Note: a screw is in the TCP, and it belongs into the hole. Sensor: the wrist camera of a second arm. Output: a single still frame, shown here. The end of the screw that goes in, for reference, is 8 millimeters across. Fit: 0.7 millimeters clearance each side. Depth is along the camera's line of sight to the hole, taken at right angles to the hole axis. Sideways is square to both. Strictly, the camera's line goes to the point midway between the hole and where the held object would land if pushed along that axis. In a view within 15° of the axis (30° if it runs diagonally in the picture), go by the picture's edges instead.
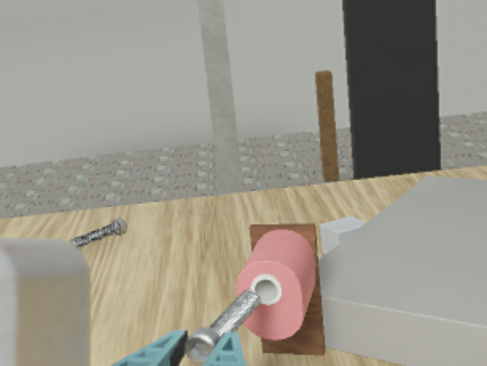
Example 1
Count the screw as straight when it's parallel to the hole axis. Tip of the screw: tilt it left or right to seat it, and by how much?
Left by 9°
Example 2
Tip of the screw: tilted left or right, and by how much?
Right by 9°
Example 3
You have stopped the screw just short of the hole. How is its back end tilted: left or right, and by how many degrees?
Left, 9°
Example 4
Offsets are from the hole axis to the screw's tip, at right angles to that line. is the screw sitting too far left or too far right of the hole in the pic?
too far left
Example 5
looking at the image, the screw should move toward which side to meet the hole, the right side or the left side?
the right side
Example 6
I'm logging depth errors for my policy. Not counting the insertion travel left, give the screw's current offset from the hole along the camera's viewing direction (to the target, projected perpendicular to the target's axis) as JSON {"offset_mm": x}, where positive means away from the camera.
{"offset_mm": -2}
